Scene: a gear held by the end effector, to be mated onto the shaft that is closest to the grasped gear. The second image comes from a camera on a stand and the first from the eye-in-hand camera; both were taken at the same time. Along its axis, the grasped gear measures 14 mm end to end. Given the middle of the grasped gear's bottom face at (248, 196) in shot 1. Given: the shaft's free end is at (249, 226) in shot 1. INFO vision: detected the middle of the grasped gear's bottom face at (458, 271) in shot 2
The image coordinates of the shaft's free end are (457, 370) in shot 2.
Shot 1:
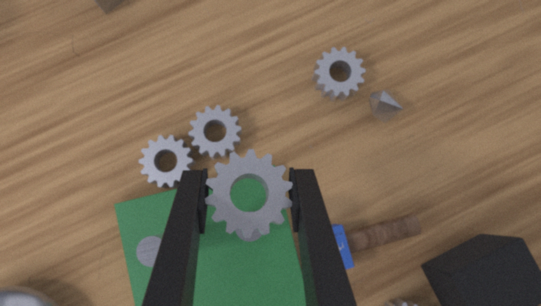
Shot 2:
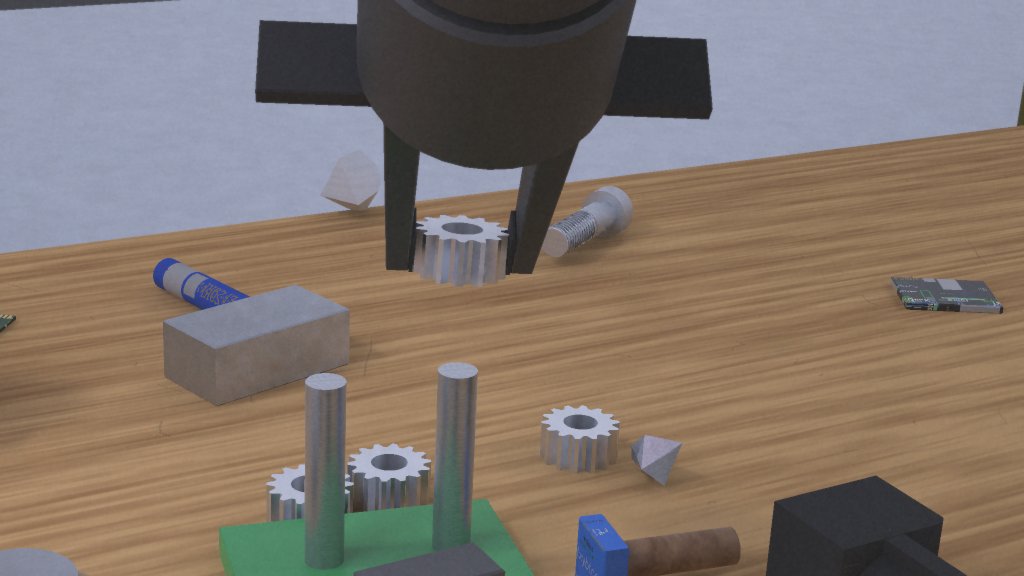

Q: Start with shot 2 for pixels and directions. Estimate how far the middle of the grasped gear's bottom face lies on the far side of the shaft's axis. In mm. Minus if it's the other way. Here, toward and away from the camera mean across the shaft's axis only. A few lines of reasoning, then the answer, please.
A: Leading end at (458, 271), shaft at (457, 370)
Gap along the axis ≈ 28.1 mm
Pushed straight on, it lands at (455, 355)
Its miss has a component of 14.8 px further from the camera
Scale that way ≈ 1.27 px/mm
Offset = 14.8 / 1.27 = 11.7 mm
So: 11.7
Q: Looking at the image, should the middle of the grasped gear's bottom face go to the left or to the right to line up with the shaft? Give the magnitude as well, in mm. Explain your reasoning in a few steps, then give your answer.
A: Leading end at (458, 271), shaft at (457, 370)
Gap along the axis ≈ 28.1 mm
Pushed straight on, it lands at (455, 355)
Its miss has a component of 3.0 px to the left
Scale that way ≈ 3.2 px/mm
Offset = 3.0 / 3.2 = 0.9 mm
So: right, 0.9 mm
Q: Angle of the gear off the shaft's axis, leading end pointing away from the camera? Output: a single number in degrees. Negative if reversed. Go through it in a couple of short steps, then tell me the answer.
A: Leading end at (458, 271)
10 mm back along its center line: (461, 241)
If it were straight, that would be at (460, 241)
The difference has a component of 0.5 px further from the camera
At about 1.07 px/mm, that's 0.5 / 1.07 = 0.5 mm
Its tail end leans asin(0.5 / 10) = 3° that way, so its leading end points nearer to the camera
So: -3
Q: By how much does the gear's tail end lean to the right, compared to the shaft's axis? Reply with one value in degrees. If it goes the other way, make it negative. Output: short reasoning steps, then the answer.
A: Leading end at (458, 271)
10 mm back along its center line: (461, 241)
If it were straight, that would be at (460, 241)
The difference has a component of 1.3 px to the right
At about 3.25 px/mm, that's 1.3 / 3.25 = 0.4 mm
Its tail end leans asin(0.4 / 10) = 2° that way, so its leading end points to the left
So: 2
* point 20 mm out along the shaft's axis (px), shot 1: (249, 228)
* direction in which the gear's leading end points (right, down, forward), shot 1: [-0.08, 0.17, 0.98]
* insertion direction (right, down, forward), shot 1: [-0.04, 0.13, 0.99]
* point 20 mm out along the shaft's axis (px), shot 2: (460, 310)
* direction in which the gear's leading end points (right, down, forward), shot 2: [-0.09, 0.95, 0.31]
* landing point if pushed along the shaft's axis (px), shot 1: (249, 198)
